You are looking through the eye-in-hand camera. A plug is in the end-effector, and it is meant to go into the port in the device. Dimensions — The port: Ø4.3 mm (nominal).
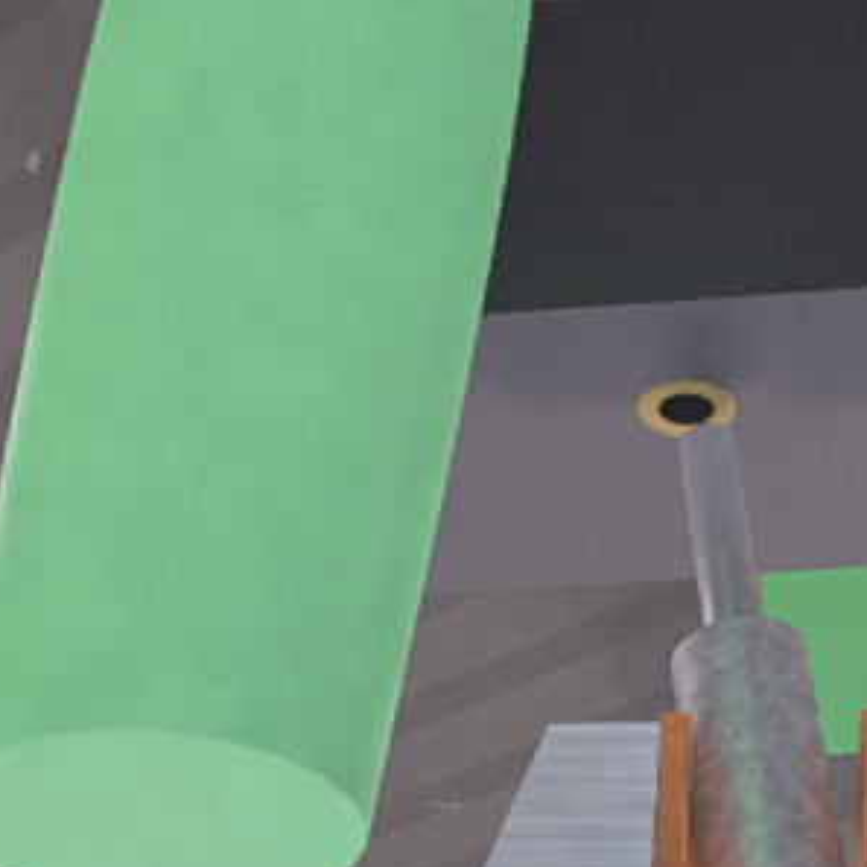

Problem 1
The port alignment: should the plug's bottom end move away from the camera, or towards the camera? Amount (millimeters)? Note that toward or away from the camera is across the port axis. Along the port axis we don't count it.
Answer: 0 mm

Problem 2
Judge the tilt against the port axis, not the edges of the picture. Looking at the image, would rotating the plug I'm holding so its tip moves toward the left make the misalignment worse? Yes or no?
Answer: Yes

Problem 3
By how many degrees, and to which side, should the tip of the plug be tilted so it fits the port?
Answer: 8° to the right

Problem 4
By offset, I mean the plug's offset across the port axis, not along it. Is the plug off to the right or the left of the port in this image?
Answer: The right

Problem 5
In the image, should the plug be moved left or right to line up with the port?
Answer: Left

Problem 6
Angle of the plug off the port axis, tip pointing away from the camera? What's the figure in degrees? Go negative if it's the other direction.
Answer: 6

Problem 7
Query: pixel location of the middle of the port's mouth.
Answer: (686, 409)

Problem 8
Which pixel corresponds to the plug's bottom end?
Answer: (705, 435)

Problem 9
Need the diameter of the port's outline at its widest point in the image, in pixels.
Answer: 58 px

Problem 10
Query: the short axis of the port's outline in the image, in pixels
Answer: 33 px

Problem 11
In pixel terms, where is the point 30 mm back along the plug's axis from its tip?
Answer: (765, 831)

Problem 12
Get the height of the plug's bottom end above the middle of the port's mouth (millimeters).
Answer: 2 mm

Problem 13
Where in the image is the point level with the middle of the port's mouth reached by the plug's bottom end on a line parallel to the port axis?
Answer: (705, 405)

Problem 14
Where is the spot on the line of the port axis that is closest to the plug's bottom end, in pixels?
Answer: (685, 438)

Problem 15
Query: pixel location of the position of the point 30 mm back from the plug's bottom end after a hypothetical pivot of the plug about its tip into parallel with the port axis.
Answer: (697, 860)
